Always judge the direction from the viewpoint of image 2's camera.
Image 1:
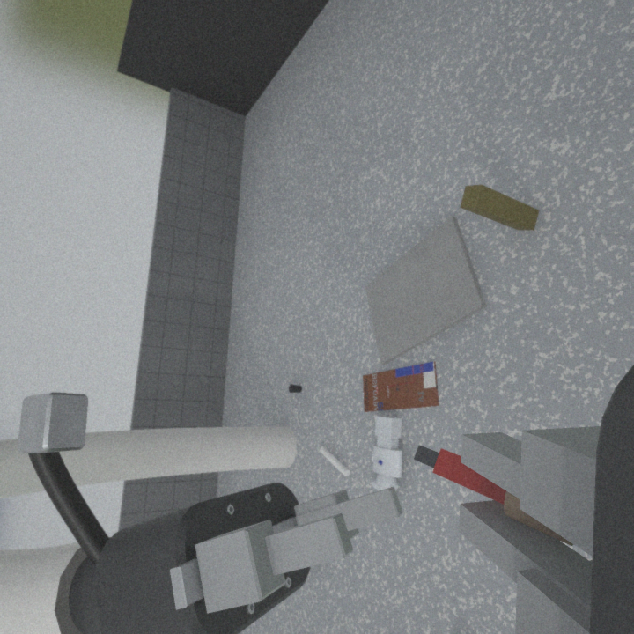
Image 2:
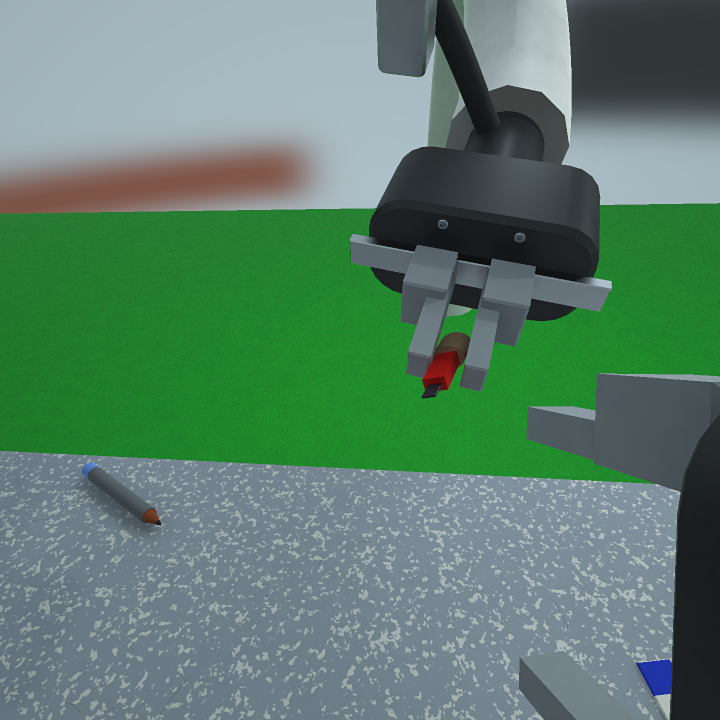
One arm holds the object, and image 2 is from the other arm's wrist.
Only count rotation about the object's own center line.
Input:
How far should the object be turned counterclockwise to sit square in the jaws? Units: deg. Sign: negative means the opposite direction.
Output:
-26
